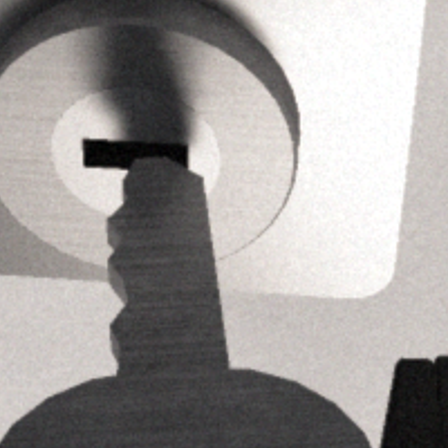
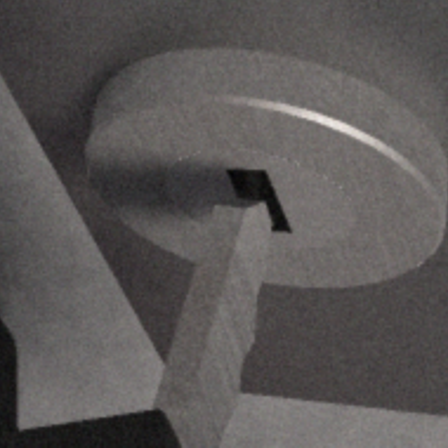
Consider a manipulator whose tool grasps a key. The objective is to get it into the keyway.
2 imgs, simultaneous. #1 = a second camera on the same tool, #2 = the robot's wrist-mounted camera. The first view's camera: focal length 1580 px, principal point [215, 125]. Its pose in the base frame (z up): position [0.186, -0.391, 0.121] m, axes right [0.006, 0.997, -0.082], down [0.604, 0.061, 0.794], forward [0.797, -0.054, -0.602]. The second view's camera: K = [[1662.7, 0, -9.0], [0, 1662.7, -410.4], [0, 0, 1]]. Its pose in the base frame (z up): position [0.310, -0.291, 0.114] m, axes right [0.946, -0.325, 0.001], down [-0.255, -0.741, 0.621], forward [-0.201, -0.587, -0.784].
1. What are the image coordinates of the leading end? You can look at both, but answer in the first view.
[150, 169]
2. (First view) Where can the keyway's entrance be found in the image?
[135, 155]
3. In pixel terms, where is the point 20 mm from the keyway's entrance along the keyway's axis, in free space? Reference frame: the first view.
[102, 325]
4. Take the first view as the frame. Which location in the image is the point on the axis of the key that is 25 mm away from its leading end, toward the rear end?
[170, 379]
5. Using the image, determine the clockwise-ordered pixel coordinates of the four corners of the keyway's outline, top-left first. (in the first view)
[81, 137], [189, 144], [189, 173], [83, 166]
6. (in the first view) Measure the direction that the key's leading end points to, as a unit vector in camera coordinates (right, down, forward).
[-0.09, -0.56, 0.83]
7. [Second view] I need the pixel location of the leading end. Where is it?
[252, 210]
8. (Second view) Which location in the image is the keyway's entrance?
[259, 200]
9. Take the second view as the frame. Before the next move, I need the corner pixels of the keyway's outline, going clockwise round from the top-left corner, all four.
[224, 167], [266, 169], [293, 232], [252, 229]
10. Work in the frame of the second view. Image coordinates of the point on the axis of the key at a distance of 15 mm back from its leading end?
[200, 394]
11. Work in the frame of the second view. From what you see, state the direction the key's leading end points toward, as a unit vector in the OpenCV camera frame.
[0.36, -0.54, 0.76]
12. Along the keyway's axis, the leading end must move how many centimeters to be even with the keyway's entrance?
0.16 cm
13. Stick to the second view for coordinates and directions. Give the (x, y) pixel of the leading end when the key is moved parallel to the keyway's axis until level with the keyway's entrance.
[255, 190]
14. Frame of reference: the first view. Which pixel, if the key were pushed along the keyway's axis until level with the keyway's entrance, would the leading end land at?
[153, 157]
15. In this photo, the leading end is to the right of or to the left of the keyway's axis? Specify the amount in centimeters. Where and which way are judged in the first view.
Right, 0.14 cm
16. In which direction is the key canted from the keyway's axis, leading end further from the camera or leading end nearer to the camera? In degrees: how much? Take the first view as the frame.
Further, 5°
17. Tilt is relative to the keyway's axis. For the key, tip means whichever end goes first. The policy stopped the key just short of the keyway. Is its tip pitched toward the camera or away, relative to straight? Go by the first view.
Its tip is pitched away from the camera.
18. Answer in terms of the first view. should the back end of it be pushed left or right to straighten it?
left
